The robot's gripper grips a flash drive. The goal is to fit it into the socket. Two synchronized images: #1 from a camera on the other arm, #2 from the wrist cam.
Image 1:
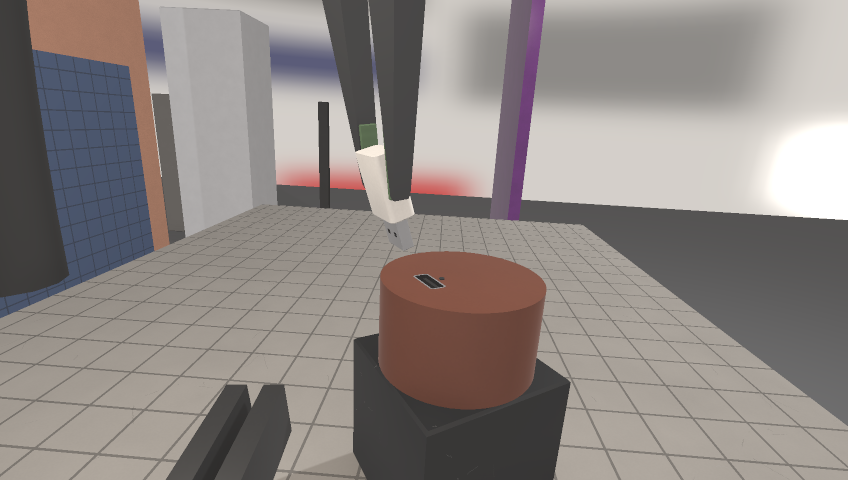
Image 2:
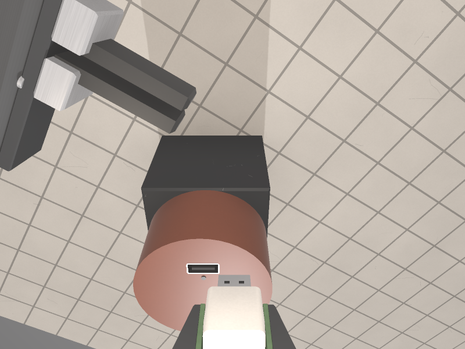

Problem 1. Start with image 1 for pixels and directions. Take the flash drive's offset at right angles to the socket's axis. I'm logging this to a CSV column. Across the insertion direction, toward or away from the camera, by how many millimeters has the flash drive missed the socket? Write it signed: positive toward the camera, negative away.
-8.9

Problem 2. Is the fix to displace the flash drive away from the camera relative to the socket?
No

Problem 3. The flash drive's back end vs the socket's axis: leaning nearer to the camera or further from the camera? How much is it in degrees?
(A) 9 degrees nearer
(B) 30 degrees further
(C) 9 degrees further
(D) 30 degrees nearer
A

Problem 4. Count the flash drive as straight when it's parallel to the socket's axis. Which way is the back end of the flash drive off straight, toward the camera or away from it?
Toward the camera, by 9°.
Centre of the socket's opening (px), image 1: (429, 281)
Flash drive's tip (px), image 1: (401, 244)
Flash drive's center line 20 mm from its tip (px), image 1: (387, 193)
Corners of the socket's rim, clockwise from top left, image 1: (414, 276), (426, 274), (444, 286), (432, 288)
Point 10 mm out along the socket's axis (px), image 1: (430, 254)
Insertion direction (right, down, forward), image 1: [-0.05, 0.96, 0.28]
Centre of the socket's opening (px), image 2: (203, 268)
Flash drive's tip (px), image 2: (234, 279)
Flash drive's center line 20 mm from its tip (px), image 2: (234, 311)
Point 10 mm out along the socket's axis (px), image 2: (201, 287)
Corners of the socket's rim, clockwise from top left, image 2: (187, 264), (218, 264), (218, 272), (188, 272)
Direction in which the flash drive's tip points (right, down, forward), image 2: [0.00, -0.23, 0.97]
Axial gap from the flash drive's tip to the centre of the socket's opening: 10.4 mm
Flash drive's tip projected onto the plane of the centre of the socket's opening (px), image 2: (234, 260)
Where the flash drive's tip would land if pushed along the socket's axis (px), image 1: (400, 270)

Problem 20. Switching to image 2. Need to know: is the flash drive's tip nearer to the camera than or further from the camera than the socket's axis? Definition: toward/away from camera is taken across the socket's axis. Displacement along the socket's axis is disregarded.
Nearer

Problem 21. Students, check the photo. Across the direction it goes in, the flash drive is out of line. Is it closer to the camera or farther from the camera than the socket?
Closer

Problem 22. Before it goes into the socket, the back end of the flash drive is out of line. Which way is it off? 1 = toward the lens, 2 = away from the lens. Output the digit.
1

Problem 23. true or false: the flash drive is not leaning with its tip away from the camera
false
